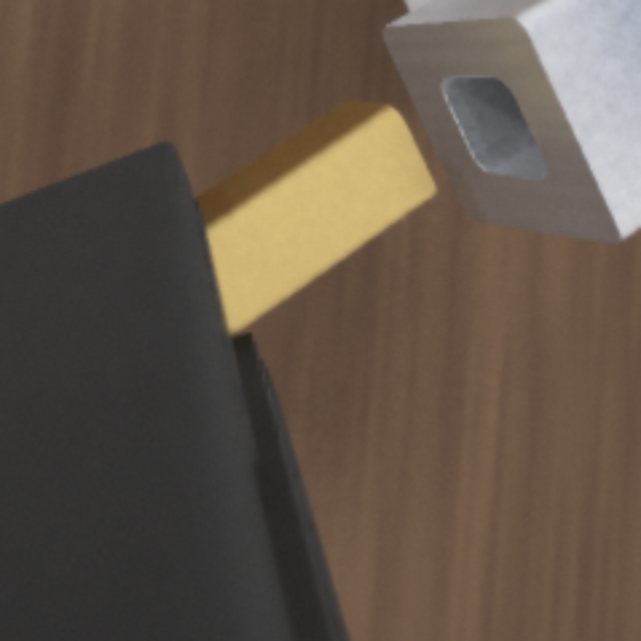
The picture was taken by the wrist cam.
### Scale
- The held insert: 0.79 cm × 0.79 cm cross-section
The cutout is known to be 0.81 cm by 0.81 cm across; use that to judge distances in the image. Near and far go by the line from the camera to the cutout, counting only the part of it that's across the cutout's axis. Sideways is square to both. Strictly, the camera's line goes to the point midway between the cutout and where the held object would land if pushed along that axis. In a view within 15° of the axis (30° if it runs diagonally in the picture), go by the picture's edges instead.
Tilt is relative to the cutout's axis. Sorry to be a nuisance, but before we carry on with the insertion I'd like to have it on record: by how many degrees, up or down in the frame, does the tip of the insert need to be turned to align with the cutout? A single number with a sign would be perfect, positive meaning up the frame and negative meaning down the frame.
-2°

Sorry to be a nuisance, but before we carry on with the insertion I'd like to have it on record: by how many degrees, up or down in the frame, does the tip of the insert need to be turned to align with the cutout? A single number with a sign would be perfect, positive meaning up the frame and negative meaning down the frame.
-2°

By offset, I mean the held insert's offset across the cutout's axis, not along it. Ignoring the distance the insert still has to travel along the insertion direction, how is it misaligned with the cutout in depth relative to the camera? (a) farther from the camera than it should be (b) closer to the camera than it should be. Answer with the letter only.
a

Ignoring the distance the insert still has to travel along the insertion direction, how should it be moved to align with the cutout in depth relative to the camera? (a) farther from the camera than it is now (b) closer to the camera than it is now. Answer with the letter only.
b

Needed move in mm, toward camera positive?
3.3 mm

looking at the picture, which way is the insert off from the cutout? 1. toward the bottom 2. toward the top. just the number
2

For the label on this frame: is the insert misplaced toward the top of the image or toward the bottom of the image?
Top

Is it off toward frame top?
Yes
